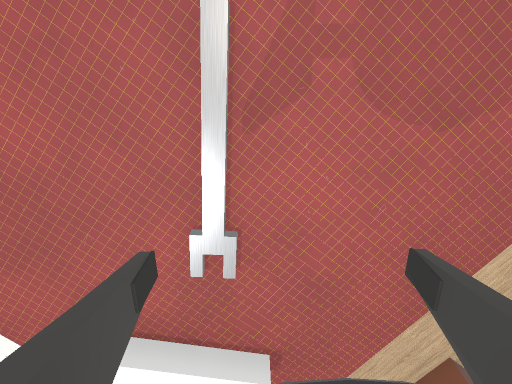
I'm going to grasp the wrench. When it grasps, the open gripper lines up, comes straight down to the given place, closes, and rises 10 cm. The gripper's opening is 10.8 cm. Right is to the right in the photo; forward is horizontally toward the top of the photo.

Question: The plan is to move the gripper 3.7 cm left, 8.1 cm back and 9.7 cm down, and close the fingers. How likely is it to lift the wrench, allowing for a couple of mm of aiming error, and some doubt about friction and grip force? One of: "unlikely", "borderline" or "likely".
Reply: borderline
